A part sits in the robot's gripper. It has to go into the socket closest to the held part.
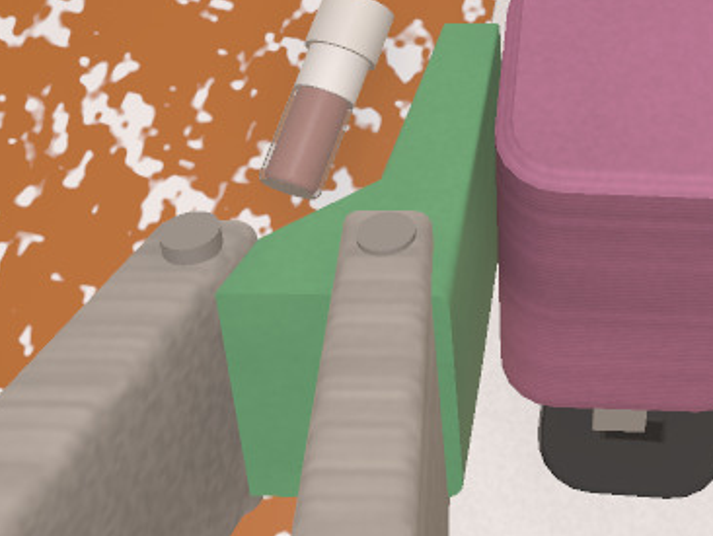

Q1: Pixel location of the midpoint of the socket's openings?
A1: (636,380)
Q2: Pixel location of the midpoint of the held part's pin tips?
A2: (619,376)
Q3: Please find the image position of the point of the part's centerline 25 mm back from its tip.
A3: (629,269)
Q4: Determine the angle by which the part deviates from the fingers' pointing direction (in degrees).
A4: 72
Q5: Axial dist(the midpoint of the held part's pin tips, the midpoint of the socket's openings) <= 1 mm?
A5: No
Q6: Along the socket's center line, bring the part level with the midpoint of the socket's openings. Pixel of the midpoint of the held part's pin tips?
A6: (618,398)
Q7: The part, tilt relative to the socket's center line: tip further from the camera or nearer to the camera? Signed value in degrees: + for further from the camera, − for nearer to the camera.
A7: 1
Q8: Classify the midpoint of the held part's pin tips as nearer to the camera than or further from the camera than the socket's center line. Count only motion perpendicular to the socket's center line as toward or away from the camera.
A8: Nearer
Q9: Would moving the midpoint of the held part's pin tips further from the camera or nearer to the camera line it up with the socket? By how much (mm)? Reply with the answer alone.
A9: 3 mm further
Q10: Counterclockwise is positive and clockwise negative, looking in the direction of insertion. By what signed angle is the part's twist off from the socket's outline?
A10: +3°
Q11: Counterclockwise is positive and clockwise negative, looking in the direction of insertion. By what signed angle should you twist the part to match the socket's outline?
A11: -3°
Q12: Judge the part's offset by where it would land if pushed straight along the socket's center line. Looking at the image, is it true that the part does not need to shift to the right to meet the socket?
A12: No
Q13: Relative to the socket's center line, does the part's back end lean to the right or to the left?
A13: Right
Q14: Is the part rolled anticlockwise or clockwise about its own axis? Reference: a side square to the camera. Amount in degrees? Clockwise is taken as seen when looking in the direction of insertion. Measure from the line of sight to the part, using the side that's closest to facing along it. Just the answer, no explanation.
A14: 5 degrees anticlockwise
